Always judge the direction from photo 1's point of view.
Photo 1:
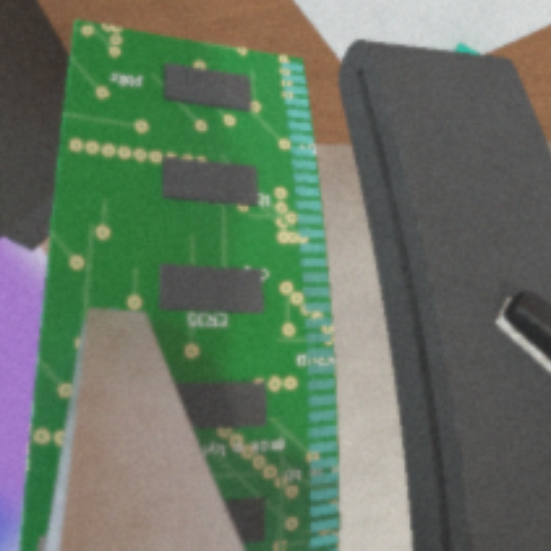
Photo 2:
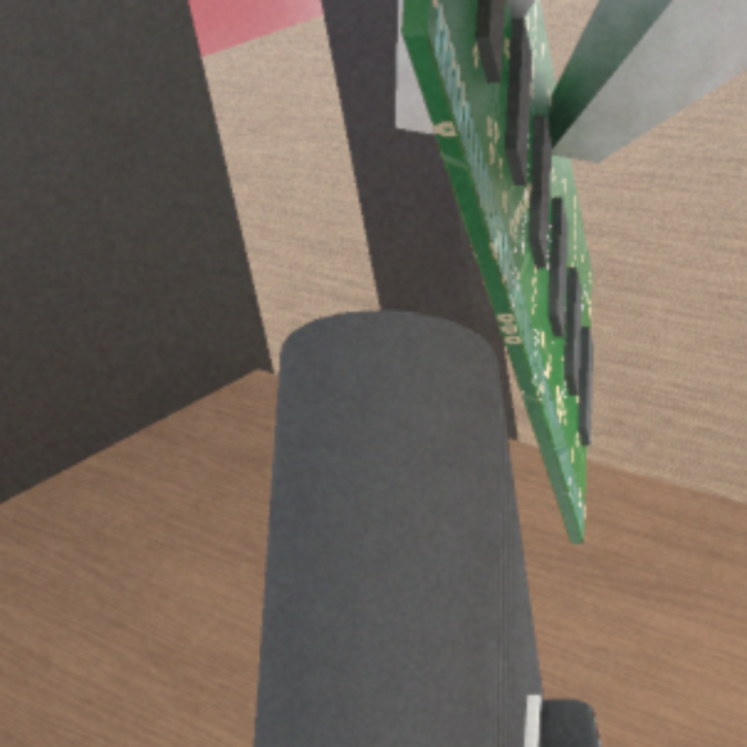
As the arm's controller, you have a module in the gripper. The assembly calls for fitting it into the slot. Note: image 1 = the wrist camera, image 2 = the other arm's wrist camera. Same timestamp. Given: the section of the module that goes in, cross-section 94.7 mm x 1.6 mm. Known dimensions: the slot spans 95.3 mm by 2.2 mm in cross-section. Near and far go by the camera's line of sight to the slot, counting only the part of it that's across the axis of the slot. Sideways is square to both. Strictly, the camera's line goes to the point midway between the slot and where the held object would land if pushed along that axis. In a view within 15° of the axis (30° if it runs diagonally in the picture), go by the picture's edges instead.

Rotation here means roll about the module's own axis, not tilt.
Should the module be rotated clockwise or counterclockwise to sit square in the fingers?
counterclockwise

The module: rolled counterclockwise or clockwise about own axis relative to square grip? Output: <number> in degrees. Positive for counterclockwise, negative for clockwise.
-26

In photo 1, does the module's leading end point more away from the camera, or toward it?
away
